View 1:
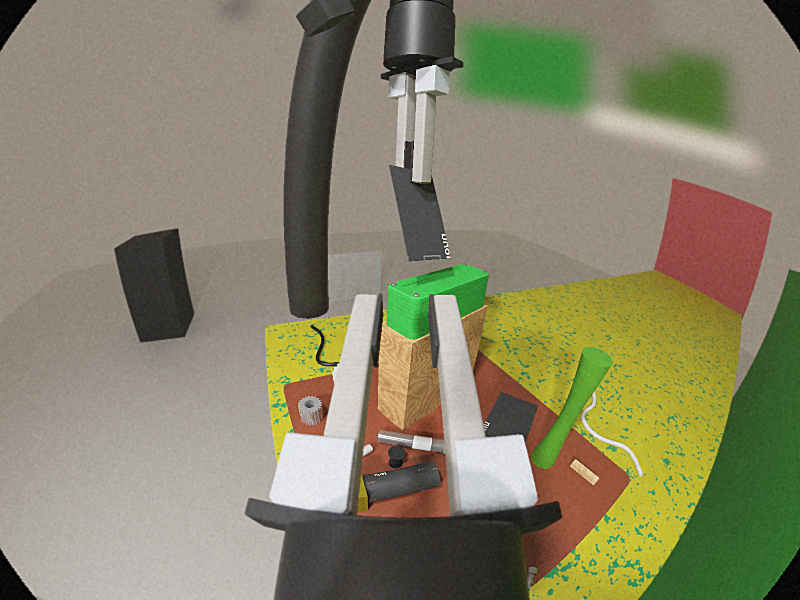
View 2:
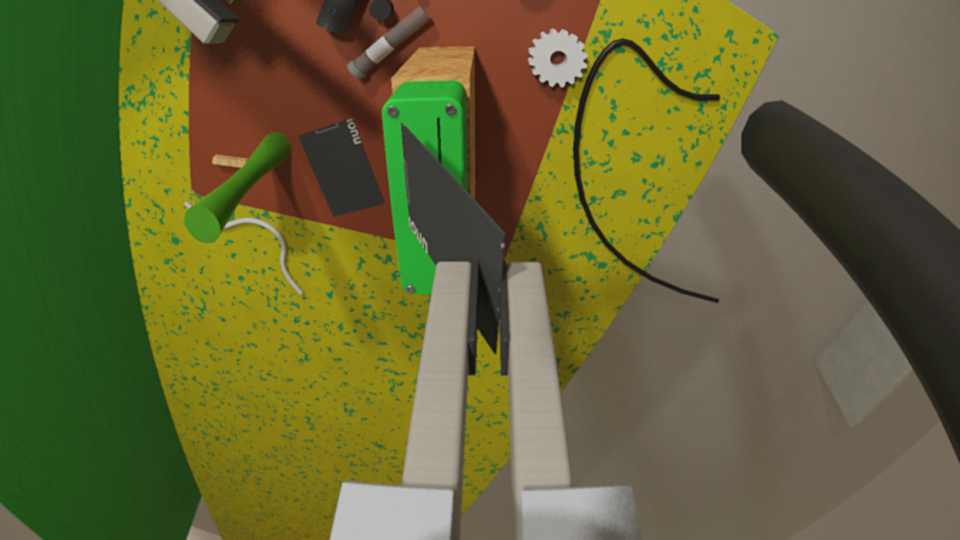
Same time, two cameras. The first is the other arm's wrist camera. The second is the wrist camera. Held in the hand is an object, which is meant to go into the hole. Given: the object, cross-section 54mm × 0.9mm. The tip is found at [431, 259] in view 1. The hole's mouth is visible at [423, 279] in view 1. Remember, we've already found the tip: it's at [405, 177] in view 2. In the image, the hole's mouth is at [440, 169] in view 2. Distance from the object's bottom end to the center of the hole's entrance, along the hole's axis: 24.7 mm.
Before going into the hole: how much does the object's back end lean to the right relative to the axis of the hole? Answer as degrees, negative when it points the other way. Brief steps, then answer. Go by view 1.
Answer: Tip at [431, 259]
50 mm back along its center line: [419, 205]
If it were straight, that would be at [436, 202]
The difference has a component of 17.2 px to the left
At about 1.18 px/mm, that's 17.2 / 1.18 = 14.6 mm
Its back end leans asin(14.6 / 50) = 17° that way, so its tip points to the right
So: -17
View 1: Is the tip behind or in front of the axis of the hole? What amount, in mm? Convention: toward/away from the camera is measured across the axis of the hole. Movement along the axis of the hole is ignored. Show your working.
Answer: View 1: tip at [431, 259], hole at [423, 279]
View 2: tip at [405, 177], hole at [440, 169]
Let g be the gap along the axis, d the offset away from view 1's camera, and s the offset to the right in view 1
s ≈ 5.3 mm
In view 1 it looks 18.1 mm out along the axis: 0.94 g + 0.35 d = 18.1
In view 2 it looks -14.6 mm across the axis (right is positive): 0.81 d - 0.59 s = -14.6
Solving: g = 24.5 mm, d = -14.2 mm
So: 14.2 mm in front
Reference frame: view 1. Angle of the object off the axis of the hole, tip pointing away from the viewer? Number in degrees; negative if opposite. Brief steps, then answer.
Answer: If it were straight, the object would be seen about 73° from end-on
It's seen about 96° from end-on
Its back end leans 96 - 73 = 23° away from the viewer, so its tip points toward the viewer
So: -23
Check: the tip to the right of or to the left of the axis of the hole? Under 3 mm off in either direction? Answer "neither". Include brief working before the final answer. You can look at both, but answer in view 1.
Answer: Tip at [431, 259], hole at [423, 279]
Gap along the axis ≈ 24.7 mm
Pushed straight in, it lands at [428, 286]
Its miss has a component of 5.8 px to the right
Scale that way ≈ 1.09 px/mm
Offset = 5.8 / 1.09 = 5.3 mm
So: Right
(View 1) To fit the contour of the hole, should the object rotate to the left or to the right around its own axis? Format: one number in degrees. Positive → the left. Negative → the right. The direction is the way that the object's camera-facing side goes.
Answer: 0
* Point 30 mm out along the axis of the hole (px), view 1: [426, 249]
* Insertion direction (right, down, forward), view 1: [-0.06, 0.90, 0.42]
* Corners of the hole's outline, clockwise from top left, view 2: [436, 119], [439, 119], [444, 215], [441, 215]
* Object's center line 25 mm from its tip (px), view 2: [426, 204]
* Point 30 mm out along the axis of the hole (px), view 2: [434, 196]
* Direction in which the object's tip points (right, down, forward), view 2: [-0.46, -0.60, 0.66]
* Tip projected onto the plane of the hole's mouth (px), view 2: [413, 156]
